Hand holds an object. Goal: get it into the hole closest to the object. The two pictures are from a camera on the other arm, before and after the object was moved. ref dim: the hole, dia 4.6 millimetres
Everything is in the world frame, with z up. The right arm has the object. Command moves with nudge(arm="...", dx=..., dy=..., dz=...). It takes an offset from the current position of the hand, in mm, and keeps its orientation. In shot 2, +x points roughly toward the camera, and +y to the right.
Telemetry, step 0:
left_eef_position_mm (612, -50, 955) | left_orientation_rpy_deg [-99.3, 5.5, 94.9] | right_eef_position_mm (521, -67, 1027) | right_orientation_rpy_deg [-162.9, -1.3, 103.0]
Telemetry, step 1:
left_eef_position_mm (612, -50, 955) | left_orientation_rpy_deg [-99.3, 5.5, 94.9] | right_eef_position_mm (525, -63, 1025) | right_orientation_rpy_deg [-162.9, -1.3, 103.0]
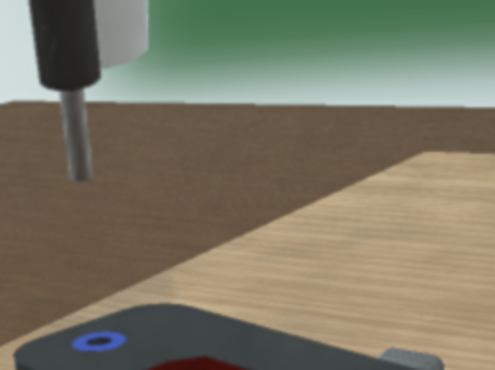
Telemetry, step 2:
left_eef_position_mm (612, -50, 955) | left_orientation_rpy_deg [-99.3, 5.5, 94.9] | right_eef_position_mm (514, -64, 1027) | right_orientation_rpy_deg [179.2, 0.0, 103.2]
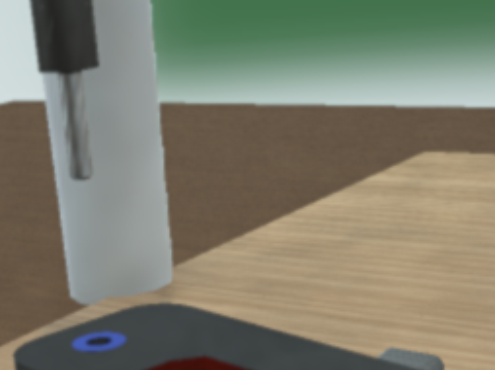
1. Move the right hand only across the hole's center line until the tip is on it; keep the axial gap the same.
nudge(arm="right", dx=1, dy=0, dz=0)
